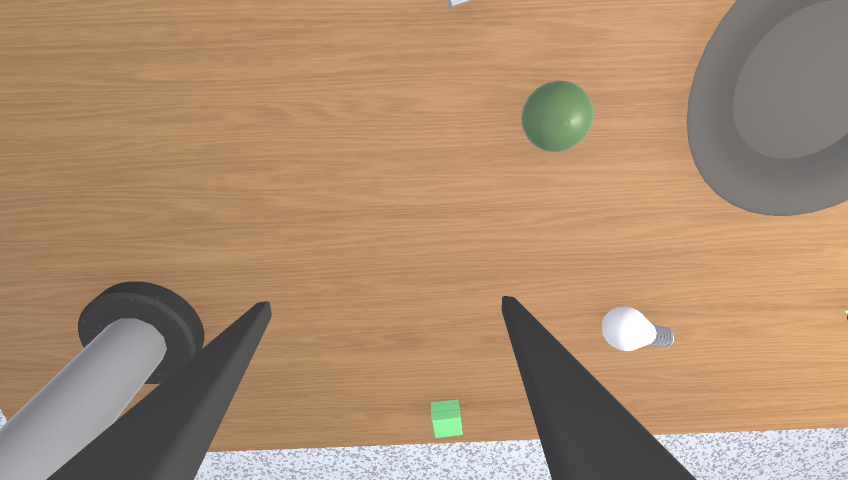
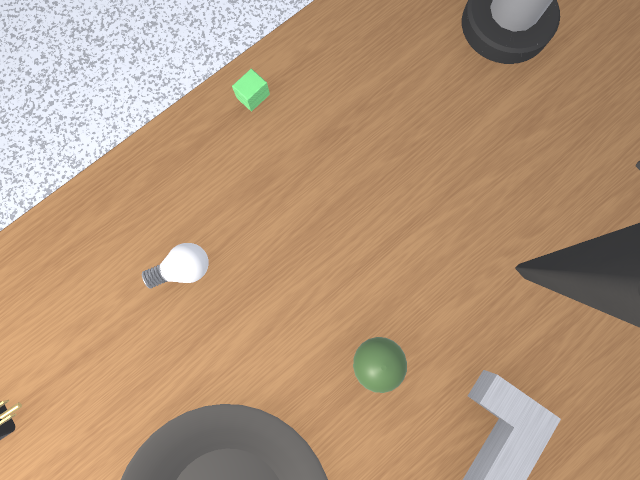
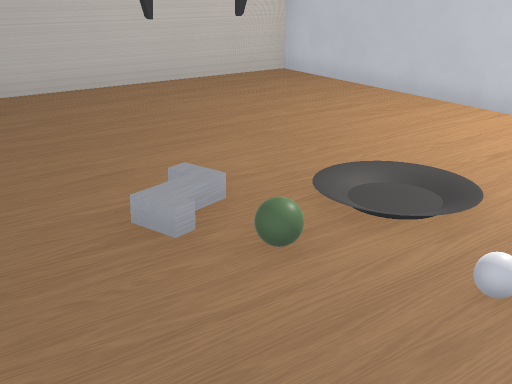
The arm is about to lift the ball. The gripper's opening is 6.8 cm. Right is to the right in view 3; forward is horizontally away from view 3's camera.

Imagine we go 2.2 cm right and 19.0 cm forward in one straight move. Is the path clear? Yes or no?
Yes
